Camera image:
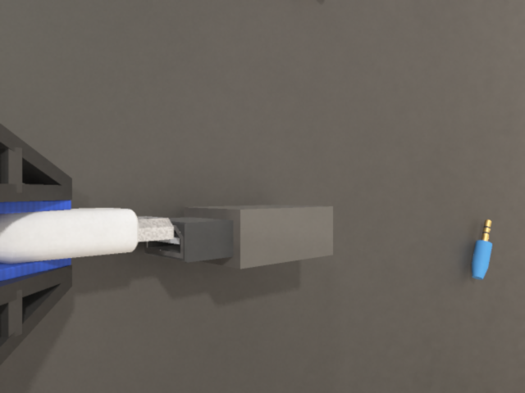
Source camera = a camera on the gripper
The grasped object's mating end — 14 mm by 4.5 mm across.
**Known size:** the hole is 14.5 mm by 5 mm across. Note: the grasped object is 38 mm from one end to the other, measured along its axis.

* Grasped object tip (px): (157, 226)
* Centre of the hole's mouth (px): (163, 239)
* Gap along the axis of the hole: 1.5 mm
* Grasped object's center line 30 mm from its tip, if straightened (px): (13, 235)

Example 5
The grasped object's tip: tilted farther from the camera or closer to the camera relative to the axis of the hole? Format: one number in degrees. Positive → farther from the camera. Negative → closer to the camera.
0

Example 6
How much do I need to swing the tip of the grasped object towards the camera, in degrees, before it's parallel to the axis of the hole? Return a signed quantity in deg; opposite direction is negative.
0

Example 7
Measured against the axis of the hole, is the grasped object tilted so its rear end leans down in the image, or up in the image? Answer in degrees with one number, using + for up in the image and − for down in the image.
0

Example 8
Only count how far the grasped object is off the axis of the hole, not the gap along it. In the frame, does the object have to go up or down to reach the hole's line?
It has to go down in the frame.

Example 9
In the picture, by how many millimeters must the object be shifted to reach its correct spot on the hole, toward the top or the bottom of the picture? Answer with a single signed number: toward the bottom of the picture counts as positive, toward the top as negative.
+3.0 mm
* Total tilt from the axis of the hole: 0°
